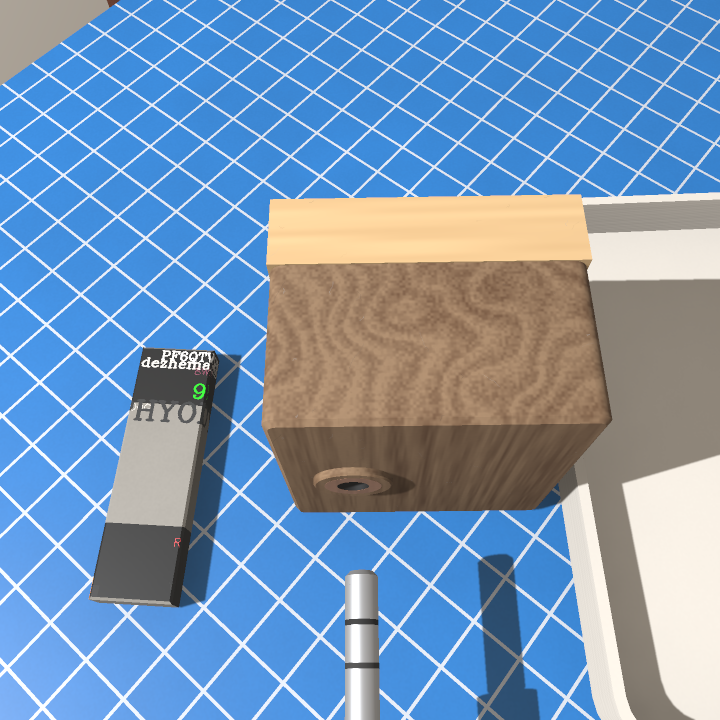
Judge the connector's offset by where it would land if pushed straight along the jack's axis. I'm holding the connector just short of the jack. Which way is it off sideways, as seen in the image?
Right.
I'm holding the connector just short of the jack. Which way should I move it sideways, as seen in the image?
Left.
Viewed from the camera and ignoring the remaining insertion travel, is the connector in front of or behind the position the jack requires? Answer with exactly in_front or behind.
in_front
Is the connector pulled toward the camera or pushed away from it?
pulled
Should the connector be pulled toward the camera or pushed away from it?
pushed
